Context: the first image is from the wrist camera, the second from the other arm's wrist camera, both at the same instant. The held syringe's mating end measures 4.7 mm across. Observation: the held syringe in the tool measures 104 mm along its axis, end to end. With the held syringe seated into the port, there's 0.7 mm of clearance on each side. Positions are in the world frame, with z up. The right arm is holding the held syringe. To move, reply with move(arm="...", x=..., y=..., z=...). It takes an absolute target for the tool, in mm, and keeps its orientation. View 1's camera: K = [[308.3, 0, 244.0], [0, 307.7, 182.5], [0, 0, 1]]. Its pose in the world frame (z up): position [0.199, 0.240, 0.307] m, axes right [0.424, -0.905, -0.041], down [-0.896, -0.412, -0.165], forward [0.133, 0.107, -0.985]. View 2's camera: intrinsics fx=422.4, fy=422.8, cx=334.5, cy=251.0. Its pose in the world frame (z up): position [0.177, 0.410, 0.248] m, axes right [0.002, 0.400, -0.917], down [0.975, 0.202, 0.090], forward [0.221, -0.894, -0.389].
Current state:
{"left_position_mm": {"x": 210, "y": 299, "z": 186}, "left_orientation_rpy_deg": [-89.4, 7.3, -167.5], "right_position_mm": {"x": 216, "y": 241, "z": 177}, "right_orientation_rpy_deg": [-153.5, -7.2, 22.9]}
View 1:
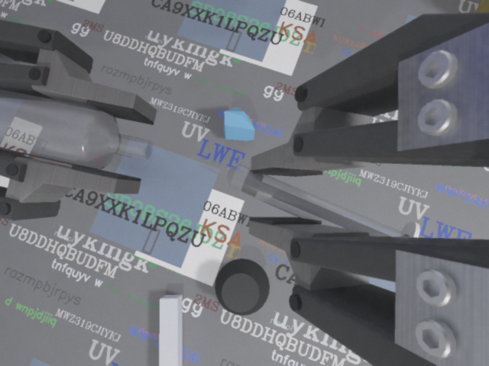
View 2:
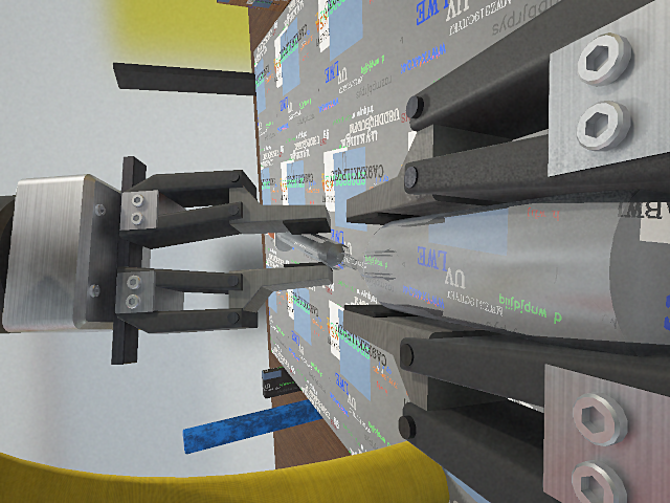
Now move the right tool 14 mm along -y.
move(arm="right", x=216, y=227, z=177)

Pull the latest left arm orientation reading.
[-89.4, 7.3, -167.5]
